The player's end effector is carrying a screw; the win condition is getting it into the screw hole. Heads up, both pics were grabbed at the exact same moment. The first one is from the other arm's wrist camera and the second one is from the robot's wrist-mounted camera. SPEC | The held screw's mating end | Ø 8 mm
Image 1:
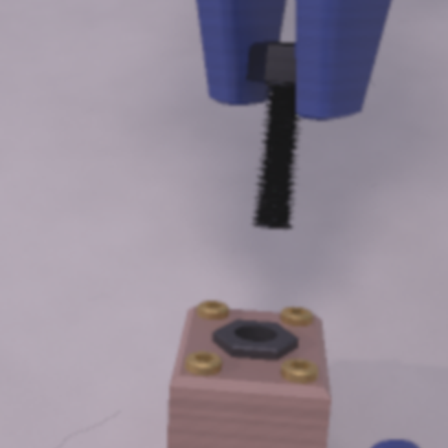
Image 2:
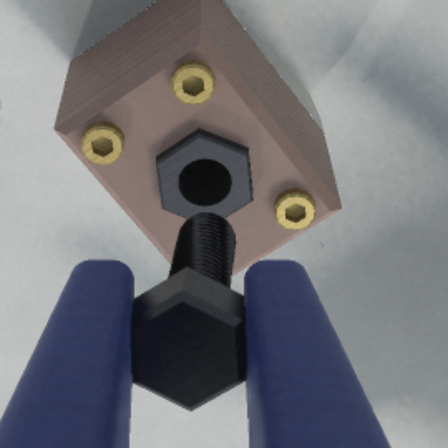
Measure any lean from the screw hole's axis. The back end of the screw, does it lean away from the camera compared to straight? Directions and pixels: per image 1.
Yes

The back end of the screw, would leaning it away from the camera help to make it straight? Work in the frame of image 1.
No

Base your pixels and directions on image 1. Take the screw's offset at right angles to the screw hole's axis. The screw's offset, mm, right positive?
2 mm

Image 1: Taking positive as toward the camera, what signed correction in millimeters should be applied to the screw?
+2 mm

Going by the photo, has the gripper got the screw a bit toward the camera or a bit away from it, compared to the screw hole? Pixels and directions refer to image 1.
A bit away from the camera, 2 mm.
